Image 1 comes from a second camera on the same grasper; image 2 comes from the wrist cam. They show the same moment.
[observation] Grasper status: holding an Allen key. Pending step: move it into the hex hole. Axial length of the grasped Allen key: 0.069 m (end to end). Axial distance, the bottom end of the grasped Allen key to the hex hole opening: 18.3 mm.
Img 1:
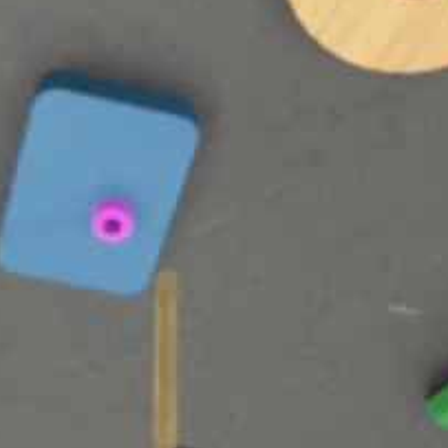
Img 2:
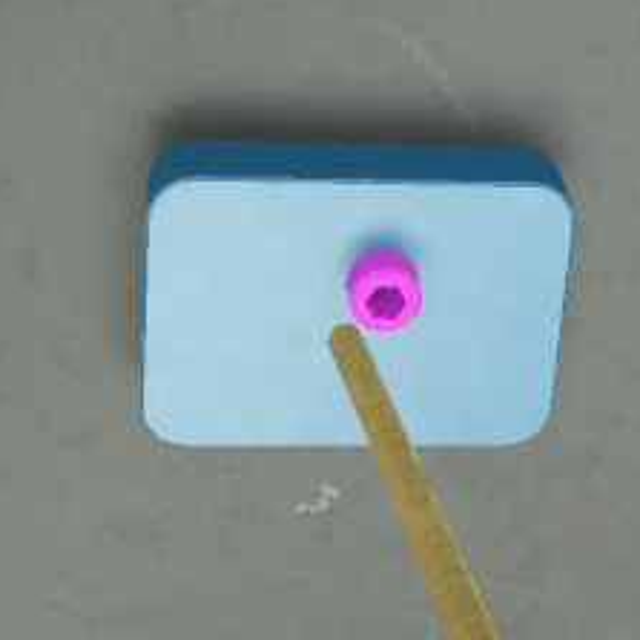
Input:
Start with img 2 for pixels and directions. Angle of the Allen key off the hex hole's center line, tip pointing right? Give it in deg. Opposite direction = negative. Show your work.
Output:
Tip at x=344, y=336
30 mm back along its center line: x=442, y=564
If it were straight, that would be at x=374, y=570
The difference has a component of 68.9 px right
At about 14.26 px/mm, that's 68.9 / 14.26 = 4.8 mm
Its back end leans asin(4.8 / 30) = 9° that way, so its tip points left
Final answer: -9
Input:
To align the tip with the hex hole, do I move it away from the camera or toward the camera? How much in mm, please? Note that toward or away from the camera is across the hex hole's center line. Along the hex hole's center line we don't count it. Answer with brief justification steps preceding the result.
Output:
Img 2: tip at x=344, y=336, hex hole at x=386, y=303
Img 1: tip at x=166, y=275, hex hole at x=112, y=226
Let g be the gap along the axis, d the offset away from img 2's camera, and s the offset to the right in img 2
s ≈ -4.1 mm
In img 2 it looks 2.1 mm out along the axis: 0.53 g + 0.85 d + 0.02 s = 2.1
In img 1 it looks 8.9 mm across the axis (right is positive): -1.0 d - 0.03 s = 8.9
Solving: g = 18.2 mm, d = -8.8 mm
Final answer: Away, 8.8 mm
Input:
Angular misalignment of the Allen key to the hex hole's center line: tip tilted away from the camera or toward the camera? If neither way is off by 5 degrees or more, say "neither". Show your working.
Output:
If it were straight, the Allen key would be seen about 33° from end-on
It's seen about 35° from end-on
Its back end leans 35 - 33 = 2° away from the camera, so its tip points toward the camera
Final answer: neither
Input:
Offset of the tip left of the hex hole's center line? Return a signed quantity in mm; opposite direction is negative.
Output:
+4.1
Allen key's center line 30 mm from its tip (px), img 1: x=165, y=436
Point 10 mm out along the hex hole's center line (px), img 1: x=111, y=261
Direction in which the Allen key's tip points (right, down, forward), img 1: [0.01, -0.65, 0.76]
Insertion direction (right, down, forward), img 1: [-0.02, -0.52, 0.85]
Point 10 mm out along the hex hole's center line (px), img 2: x=396, y=362
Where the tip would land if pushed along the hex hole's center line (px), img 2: x=330, y=228
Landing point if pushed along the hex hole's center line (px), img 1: x=163, y=209
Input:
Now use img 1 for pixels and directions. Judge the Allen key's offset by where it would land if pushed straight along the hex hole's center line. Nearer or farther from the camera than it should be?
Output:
nearer
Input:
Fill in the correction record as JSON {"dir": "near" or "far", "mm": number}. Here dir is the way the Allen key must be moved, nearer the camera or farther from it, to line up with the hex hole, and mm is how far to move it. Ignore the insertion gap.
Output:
{"dir": "far", "mm": 3.4}
